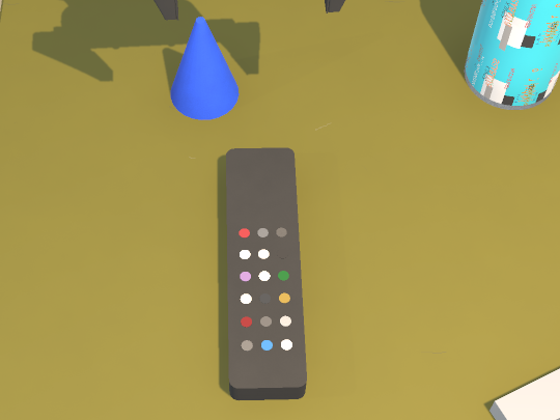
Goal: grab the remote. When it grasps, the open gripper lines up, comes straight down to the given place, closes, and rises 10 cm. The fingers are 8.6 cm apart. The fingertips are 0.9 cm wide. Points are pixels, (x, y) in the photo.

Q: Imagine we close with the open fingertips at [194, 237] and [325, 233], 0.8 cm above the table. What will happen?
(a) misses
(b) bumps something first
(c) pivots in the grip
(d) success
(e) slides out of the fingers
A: d
